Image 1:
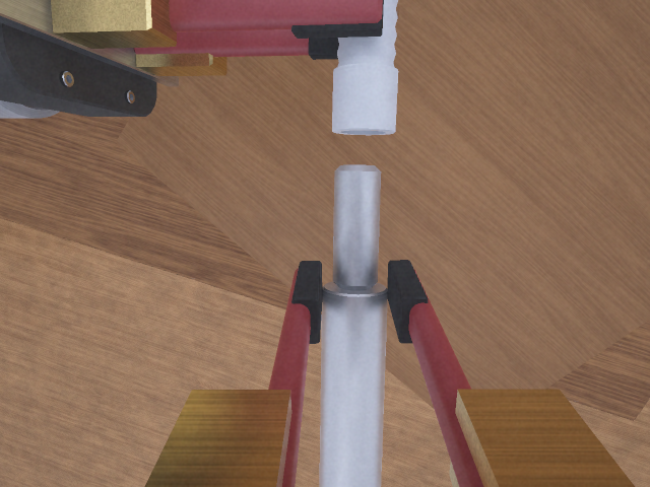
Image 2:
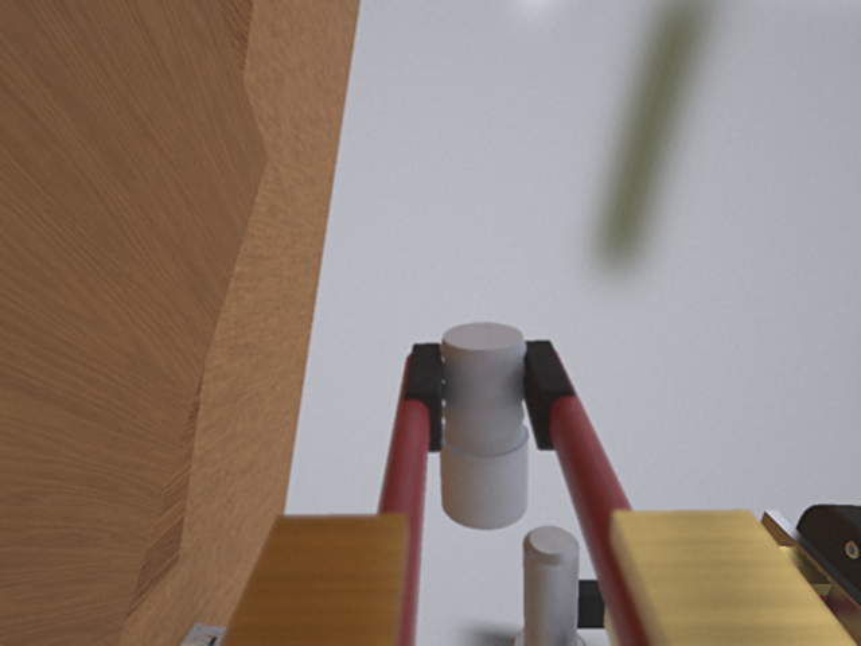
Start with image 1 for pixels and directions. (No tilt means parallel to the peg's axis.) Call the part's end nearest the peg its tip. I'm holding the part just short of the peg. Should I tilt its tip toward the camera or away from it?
Toward the camera.

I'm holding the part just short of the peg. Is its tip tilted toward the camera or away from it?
Away from the camera.

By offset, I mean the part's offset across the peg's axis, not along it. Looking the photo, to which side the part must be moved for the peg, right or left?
Left

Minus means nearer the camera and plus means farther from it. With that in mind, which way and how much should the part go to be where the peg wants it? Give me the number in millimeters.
-16.3 mm

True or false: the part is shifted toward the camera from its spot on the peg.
False

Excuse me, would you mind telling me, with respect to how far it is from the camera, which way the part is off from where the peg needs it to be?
Too far from the camera
